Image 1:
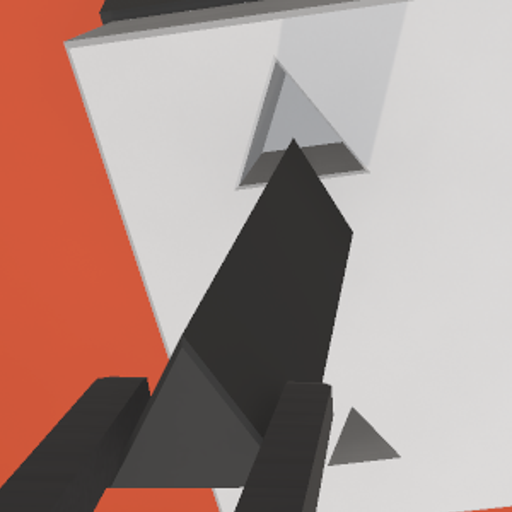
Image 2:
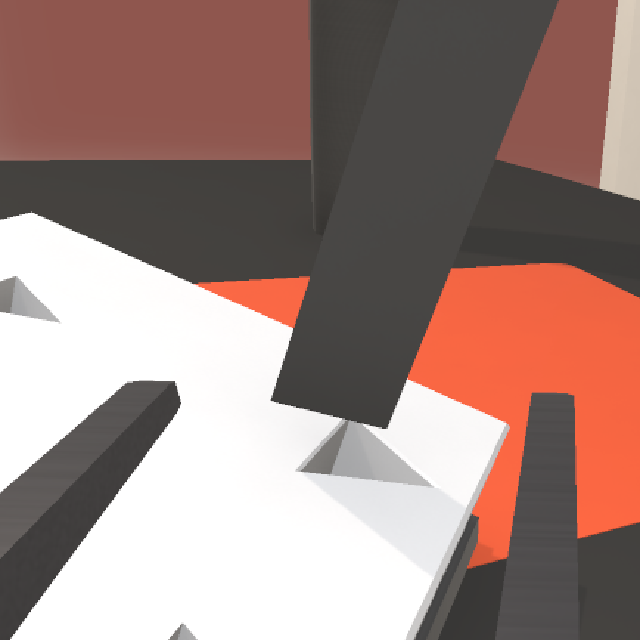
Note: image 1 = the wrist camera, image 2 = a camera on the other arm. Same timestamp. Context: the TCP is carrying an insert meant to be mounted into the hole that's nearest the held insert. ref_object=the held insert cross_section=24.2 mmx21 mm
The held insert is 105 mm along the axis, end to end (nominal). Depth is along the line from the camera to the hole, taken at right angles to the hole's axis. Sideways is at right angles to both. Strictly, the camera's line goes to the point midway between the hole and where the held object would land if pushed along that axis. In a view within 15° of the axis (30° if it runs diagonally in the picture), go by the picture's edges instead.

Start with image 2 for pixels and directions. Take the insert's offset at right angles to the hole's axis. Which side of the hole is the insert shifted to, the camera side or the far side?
The far side, 2.0 mm.
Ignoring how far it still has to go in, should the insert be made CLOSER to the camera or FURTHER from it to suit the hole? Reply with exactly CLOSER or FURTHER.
CLOSER
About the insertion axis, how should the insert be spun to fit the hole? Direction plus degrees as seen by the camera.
CCW 9°
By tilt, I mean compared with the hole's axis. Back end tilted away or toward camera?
toward
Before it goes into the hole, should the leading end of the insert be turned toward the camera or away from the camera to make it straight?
toward
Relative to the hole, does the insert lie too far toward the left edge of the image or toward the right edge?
It lies too far toward the left edge.
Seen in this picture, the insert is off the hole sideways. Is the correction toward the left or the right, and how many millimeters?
Toward the right, 10.6 mm
